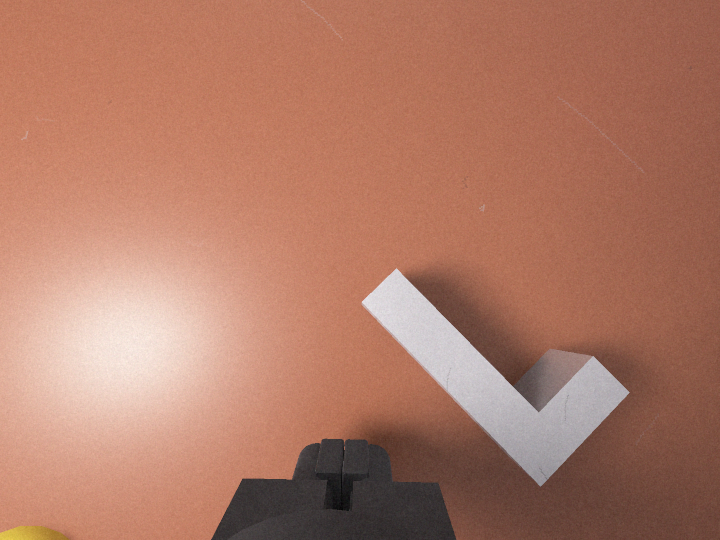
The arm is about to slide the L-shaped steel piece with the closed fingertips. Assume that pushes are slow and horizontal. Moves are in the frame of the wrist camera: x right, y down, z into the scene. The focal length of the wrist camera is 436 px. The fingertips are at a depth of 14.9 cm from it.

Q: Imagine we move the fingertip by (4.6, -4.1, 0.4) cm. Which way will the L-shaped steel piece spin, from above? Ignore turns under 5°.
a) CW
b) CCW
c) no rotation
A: a

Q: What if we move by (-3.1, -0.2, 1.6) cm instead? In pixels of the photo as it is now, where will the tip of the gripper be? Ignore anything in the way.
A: (263, 452)

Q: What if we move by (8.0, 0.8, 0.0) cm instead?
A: (577, 500)
